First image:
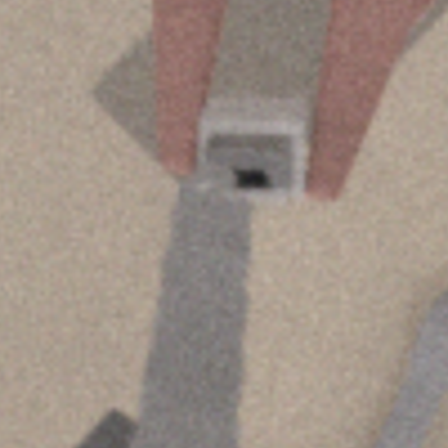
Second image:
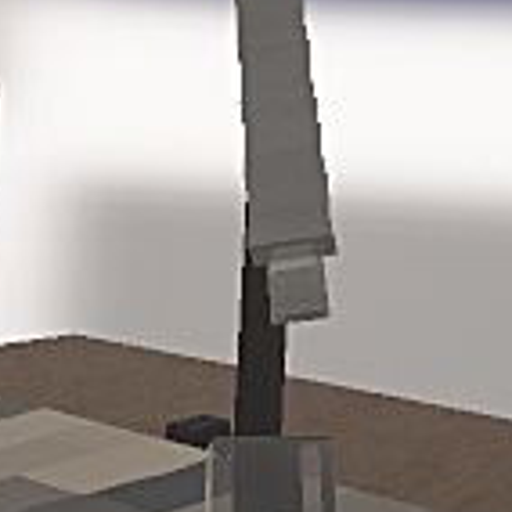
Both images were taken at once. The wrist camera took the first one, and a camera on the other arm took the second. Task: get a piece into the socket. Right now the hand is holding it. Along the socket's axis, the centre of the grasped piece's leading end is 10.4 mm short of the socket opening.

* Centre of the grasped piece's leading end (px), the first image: (216, 173)
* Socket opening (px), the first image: (246, 179)
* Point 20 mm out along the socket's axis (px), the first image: (234, 235)
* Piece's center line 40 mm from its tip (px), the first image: (186, 421)
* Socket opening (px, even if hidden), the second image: (267, 440)
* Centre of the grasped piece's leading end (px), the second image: (299, 317)
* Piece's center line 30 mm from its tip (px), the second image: (276, 76)
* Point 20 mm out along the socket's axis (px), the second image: (264, 230)
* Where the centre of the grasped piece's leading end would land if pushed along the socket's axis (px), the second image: (303, 435)
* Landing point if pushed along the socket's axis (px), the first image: (224, 148)
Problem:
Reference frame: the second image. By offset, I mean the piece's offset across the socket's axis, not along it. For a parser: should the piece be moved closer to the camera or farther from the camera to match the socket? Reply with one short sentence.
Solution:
It should be moved farther from the camera.
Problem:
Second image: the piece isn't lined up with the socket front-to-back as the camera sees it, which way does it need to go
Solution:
back, away from the camera
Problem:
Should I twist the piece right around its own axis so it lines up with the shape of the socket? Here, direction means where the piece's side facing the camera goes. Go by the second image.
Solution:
Yes
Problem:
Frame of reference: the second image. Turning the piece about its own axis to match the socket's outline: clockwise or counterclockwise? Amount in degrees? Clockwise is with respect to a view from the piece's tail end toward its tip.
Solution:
Counterclockwise, 16 degrees
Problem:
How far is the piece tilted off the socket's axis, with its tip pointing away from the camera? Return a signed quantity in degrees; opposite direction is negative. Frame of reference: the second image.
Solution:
-14
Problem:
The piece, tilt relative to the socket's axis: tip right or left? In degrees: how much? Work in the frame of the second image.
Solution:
Right, 3 degrees
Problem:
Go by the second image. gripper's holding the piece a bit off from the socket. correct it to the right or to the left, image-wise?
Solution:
to the left
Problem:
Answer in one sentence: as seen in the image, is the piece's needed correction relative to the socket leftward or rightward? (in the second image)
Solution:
Its needed correction is leftward.
